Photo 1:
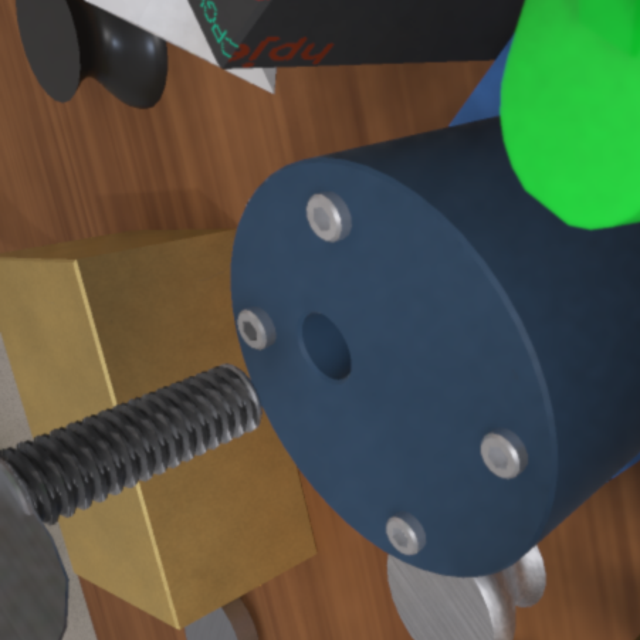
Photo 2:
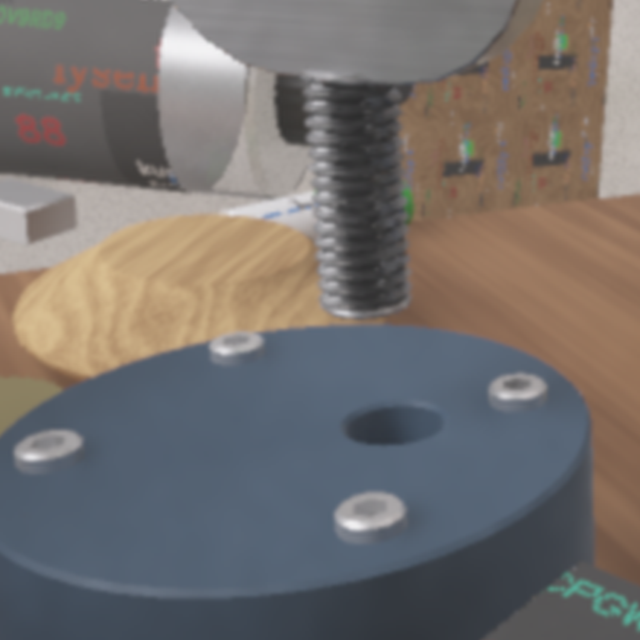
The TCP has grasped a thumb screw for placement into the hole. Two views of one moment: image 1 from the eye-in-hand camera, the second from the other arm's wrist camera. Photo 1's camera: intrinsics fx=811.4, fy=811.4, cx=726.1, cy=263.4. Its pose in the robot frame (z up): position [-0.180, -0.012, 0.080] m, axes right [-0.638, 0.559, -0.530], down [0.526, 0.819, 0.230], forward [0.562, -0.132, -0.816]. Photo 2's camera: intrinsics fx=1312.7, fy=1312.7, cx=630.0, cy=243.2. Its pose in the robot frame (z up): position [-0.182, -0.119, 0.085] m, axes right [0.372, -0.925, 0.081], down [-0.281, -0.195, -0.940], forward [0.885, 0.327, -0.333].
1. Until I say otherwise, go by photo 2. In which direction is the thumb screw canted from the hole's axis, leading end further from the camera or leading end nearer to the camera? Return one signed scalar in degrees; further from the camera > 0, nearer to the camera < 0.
1.6
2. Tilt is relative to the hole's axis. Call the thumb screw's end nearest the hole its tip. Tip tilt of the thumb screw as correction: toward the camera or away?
As correction, the tip should be tilted 1.6° toward the camera.
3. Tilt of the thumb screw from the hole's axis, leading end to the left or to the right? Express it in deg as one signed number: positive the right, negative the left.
-0.5
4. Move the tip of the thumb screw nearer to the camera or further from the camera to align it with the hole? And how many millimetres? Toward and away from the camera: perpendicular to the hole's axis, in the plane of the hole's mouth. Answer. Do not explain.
Further, 0.1 mm
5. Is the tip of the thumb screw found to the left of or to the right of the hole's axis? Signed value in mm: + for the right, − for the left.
-2.1
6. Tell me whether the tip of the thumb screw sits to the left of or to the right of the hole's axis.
Left
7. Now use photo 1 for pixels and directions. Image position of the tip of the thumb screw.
[240, 396]
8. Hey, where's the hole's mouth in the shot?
[323, 348]
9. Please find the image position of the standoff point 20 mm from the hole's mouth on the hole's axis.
[185, 409]
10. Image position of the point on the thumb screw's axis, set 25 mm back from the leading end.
[12, 493]
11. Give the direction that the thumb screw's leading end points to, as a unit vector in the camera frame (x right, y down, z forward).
[0.47, -0.28, 0.83]
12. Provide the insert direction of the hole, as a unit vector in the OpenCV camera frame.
[0.47, -0.31, 0.83]
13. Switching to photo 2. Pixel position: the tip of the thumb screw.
[366, 303]
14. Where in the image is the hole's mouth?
[394, 421]
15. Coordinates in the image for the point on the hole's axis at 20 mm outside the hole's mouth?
[382, 250]
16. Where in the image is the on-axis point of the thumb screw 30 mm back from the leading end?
[347, 24]
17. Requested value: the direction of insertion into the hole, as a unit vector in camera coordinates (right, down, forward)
[0.01, 0.95, 0.30]
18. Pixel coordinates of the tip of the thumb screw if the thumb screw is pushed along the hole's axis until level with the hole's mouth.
[375, 424]
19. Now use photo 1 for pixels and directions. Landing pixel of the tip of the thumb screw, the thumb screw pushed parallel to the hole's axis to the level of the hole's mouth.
[333, 353]
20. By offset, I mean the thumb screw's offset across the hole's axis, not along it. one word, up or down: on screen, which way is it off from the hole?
down
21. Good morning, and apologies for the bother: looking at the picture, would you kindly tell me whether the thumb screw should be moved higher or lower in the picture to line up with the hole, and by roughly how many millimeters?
Higher, by 1.3 mm
